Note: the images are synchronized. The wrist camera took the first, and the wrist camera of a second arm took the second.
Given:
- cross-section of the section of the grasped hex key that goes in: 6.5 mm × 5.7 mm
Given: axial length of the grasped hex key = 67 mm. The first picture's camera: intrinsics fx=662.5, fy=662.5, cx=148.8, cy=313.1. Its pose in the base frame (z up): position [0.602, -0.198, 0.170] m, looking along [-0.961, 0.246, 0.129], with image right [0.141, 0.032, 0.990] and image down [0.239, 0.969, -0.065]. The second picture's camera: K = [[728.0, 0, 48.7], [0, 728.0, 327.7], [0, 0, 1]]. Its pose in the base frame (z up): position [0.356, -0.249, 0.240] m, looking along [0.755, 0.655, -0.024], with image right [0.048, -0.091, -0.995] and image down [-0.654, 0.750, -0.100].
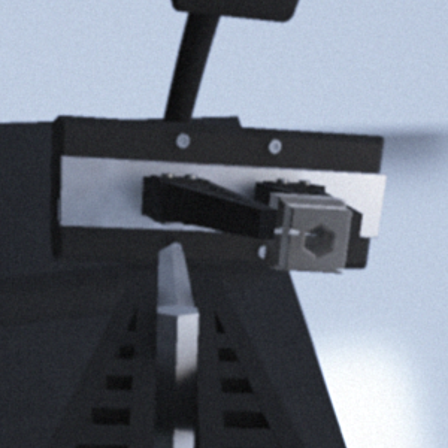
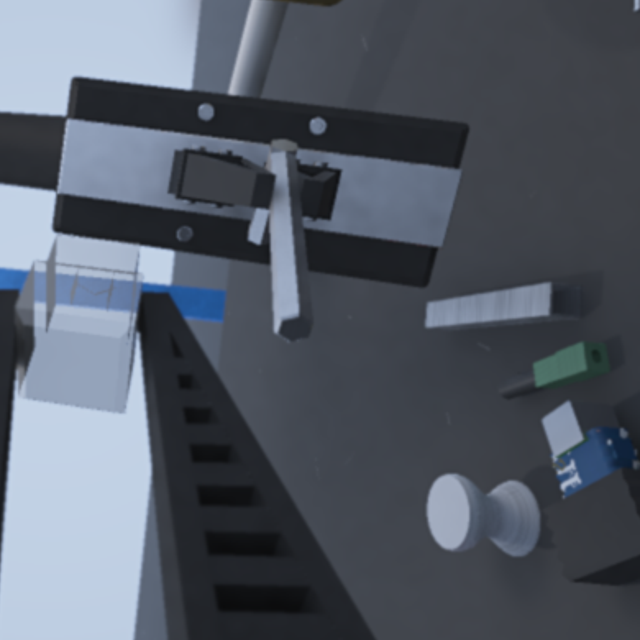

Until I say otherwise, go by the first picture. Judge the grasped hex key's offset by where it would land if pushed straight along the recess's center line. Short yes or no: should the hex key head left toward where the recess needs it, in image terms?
No

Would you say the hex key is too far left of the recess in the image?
Yes
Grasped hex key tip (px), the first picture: (170, 258)

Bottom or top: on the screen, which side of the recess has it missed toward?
bottom
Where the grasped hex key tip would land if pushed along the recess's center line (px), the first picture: (170, 258)
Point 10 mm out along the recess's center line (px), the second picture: (105, 243)
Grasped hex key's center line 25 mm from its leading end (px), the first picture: (172, 279)
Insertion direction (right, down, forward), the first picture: [0.02, -0.25, 0.97]
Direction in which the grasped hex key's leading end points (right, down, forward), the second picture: [-0.21, 0.63, -0.75]
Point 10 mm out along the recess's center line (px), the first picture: (328, 247)
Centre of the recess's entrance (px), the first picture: (318, 241)
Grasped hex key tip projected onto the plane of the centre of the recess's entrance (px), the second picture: (294, 329)
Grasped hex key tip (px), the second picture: (294, 329)
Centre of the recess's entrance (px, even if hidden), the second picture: (96, 275)
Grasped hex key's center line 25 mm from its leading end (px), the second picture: (288, 247)

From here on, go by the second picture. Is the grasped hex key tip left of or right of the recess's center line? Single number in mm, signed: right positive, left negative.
33.5

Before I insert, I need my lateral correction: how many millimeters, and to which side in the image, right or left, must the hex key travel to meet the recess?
33.5 mm, left
